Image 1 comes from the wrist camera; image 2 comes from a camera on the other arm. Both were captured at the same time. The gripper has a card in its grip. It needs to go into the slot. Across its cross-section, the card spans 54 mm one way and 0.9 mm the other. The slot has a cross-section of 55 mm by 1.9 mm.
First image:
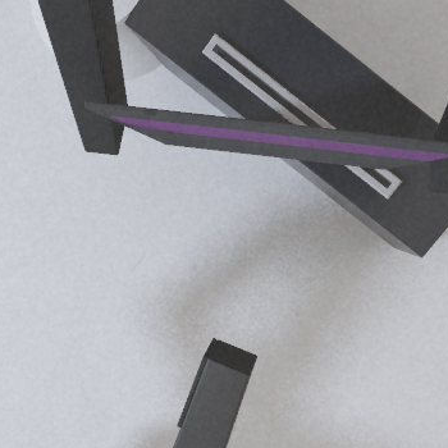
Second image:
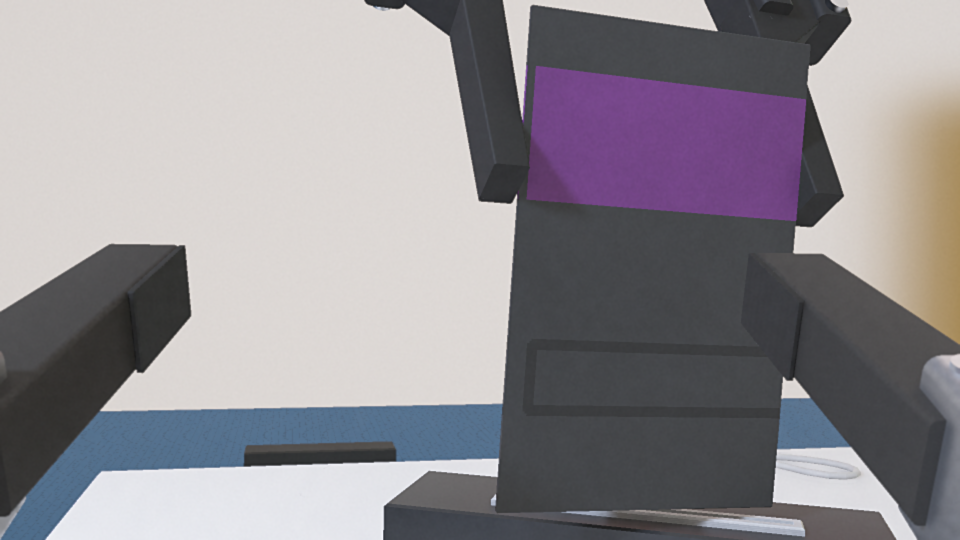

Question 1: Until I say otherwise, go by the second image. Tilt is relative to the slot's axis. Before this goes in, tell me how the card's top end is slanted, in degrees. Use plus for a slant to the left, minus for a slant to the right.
-2.8°
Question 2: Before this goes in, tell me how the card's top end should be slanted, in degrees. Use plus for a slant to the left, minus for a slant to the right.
+2.8°
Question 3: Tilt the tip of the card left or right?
Right
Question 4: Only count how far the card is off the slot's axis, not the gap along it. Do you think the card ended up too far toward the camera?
Yes
